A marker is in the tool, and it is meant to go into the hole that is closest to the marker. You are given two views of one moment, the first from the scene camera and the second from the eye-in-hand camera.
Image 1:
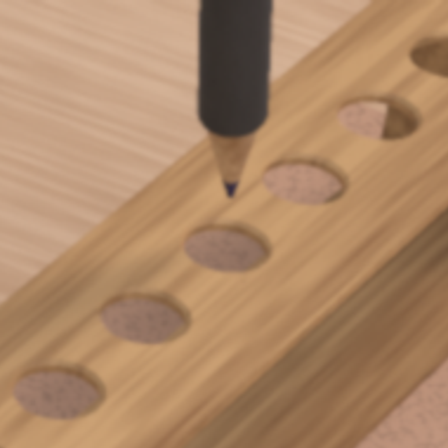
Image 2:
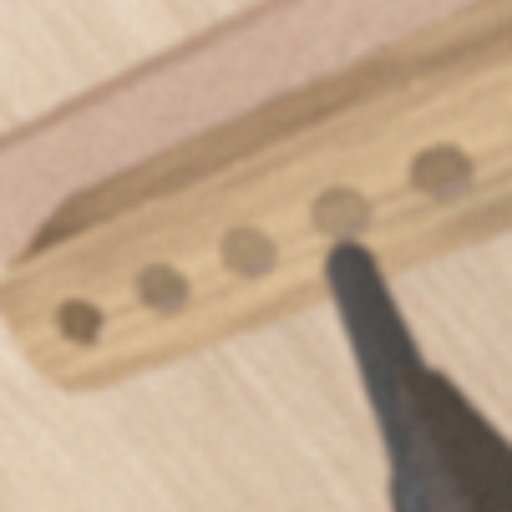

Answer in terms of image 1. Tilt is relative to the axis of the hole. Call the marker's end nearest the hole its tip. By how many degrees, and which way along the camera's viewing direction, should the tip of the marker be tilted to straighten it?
16° toward the camera

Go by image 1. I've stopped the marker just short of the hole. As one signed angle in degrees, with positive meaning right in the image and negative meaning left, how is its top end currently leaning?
-6°

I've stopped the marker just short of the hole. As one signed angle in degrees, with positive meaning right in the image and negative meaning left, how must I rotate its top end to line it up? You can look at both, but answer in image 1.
6°

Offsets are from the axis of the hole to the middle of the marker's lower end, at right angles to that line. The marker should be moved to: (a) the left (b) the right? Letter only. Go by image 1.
b

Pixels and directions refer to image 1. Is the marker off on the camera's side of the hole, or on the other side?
the other side

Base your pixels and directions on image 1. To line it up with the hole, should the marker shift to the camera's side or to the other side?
the camera's side
